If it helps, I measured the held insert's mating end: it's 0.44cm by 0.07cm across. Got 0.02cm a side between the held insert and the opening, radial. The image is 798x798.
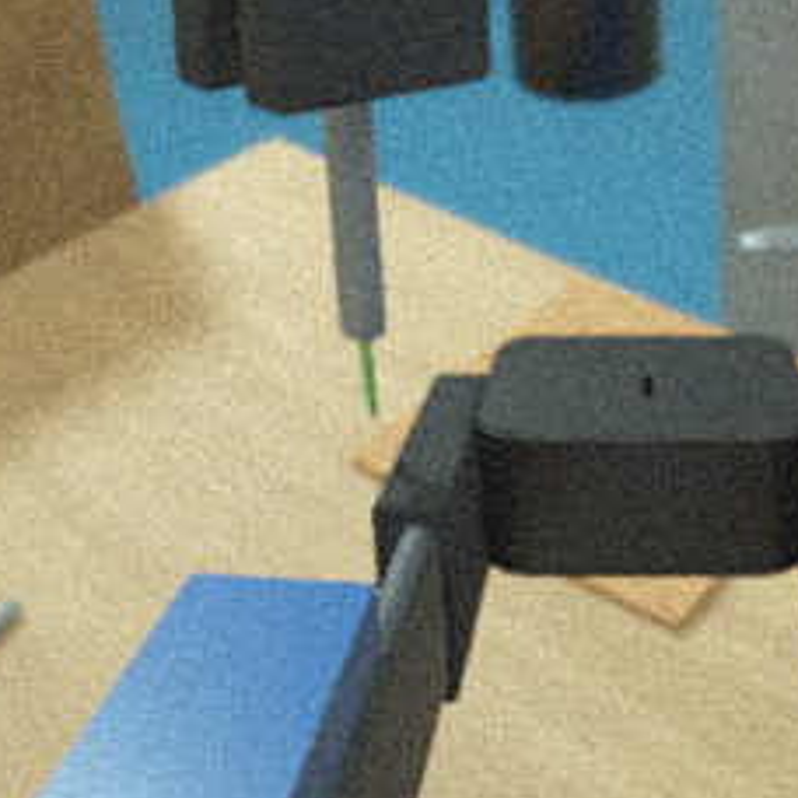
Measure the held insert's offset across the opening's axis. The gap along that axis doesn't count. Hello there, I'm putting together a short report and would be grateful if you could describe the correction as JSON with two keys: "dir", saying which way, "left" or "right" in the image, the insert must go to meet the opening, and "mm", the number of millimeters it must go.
{"dir": "right", "mm": 26.4}

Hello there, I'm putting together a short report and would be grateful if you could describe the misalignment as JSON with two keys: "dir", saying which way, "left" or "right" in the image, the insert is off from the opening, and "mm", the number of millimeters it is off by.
{"dir": "left", "mm": 26.4}

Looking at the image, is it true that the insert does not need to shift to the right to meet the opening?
No

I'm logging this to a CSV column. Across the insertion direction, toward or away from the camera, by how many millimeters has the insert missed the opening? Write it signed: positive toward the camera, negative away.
11.0
